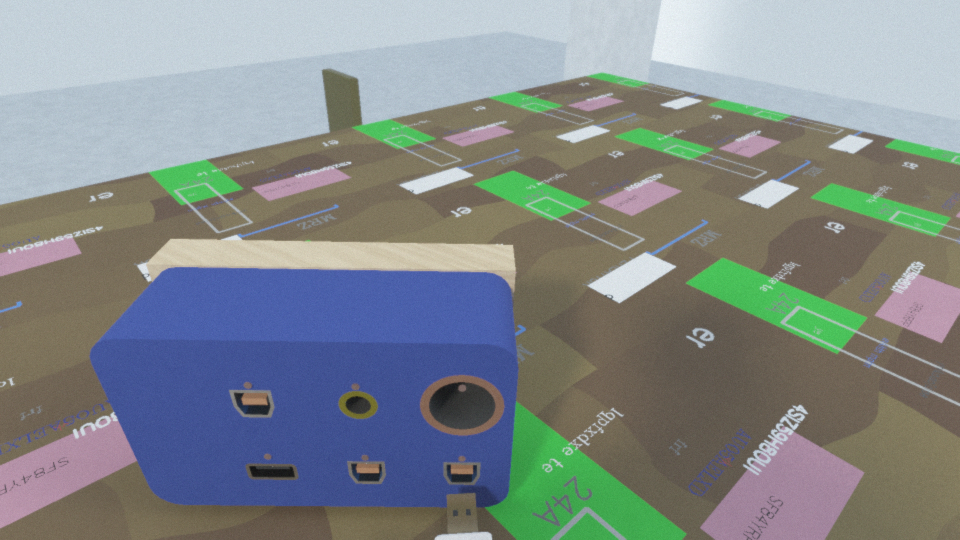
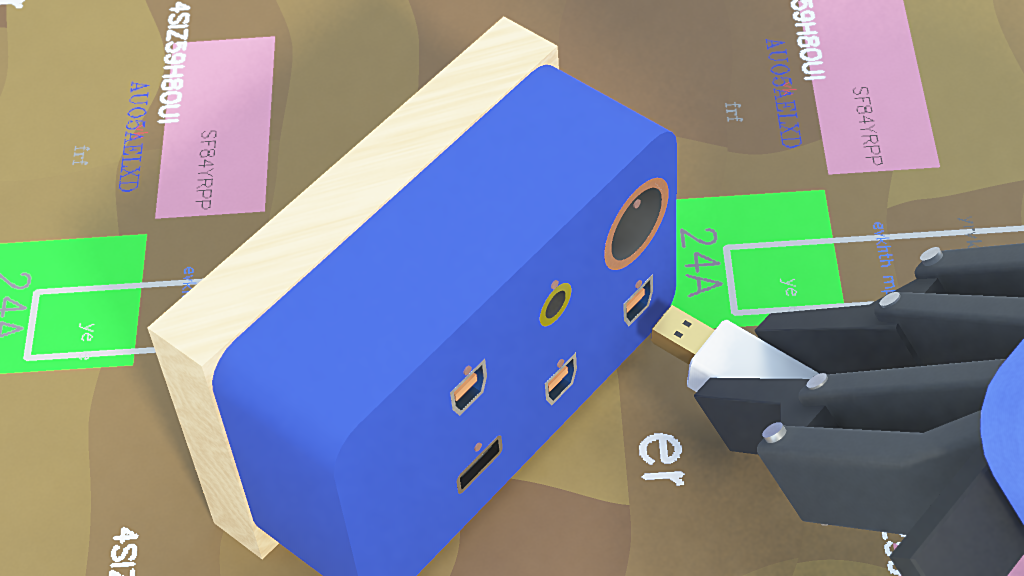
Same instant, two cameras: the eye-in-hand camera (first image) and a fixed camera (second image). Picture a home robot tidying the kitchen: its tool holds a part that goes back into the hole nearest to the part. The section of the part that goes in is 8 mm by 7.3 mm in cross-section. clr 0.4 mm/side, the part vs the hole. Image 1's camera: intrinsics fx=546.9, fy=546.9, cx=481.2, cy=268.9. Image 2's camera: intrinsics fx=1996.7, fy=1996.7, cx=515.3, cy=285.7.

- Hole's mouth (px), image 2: (638, 302)
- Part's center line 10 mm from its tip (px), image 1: (462, 534)
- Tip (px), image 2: (660, 325)
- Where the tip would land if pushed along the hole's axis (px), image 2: (638, 312)
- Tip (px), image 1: (460, 500)
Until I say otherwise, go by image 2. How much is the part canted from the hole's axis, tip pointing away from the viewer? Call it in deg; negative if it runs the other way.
-7
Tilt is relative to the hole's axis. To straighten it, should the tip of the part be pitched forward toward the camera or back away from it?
The tip should be pitched back away from the camera.
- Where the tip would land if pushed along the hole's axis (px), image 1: (461, 481)
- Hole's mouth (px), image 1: (461, 473)
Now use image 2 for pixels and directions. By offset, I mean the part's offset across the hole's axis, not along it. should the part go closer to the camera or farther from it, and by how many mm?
closer to the camera, 2.9 mm
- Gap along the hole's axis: 6.2 mm
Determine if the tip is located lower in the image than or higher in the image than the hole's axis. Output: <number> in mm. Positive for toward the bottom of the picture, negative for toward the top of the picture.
1.9
